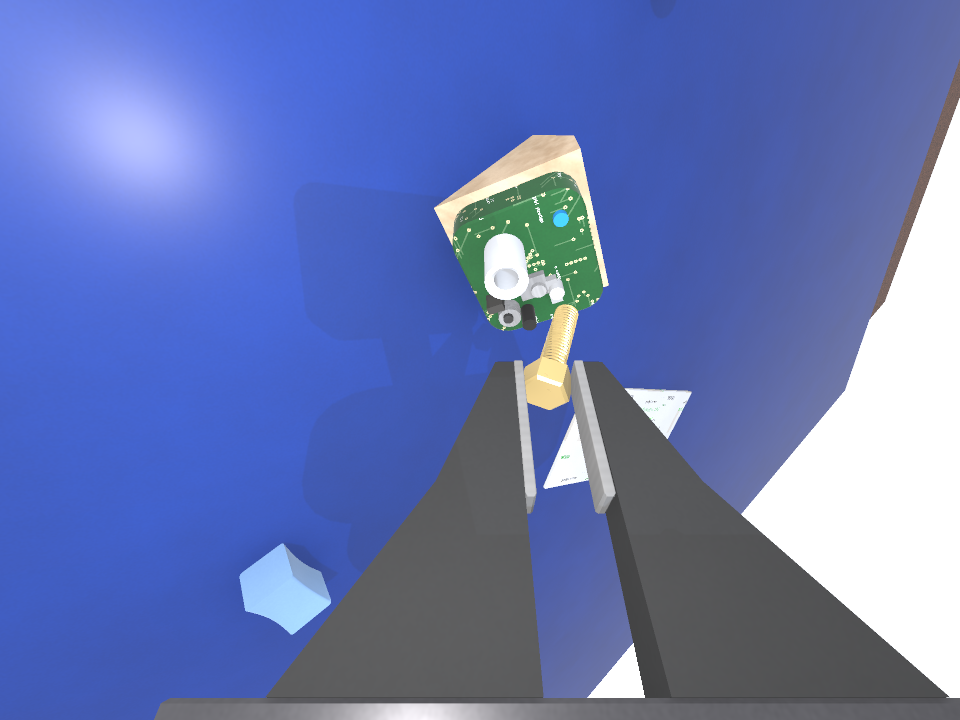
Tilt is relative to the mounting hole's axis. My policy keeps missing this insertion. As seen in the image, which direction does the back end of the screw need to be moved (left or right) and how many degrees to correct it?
Right, 18 degrees
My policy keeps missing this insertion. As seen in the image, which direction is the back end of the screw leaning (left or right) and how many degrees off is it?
Left, 18 degrees
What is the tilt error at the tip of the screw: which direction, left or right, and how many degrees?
Right, 18°
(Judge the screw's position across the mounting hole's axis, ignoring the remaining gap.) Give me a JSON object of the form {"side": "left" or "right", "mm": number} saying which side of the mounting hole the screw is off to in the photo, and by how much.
{"side": "right", "mm": 14}
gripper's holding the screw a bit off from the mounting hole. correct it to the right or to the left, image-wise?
to the left
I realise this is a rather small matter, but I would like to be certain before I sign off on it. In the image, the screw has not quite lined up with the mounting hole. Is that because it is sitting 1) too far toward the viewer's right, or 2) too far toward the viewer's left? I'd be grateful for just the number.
1
